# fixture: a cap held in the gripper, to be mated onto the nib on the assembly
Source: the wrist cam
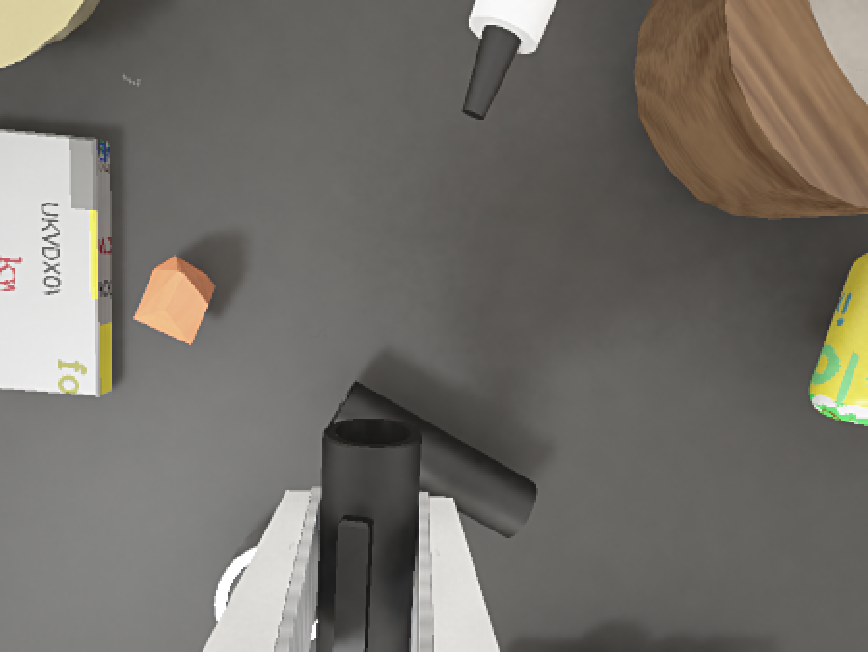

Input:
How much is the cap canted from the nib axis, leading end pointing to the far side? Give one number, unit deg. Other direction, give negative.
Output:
+1
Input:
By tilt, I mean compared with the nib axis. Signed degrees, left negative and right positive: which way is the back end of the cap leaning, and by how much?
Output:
+17°
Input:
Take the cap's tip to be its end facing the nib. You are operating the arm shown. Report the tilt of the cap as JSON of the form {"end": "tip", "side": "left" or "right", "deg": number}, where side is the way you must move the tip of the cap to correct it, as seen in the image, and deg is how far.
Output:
{"end": "tip", "side": "right", "deg": 17}
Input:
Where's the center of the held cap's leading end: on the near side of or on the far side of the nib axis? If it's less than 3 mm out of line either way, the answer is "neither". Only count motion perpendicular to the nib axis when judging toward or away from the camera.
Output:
neither
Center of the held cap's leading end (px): x=373, y=431
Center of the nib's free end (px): x=473, y=114
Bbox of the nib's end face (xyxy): [461, 109, 484, 119]
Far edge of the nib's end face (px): x=472, y=117
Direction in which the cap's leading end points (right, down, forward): [0.06, -0.99, -0.16]
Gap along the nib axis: 44.1 mm
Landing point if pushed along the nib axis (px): x=490, y=119
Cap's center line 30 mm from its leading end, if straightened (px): x=304, y=612
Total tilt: 17°
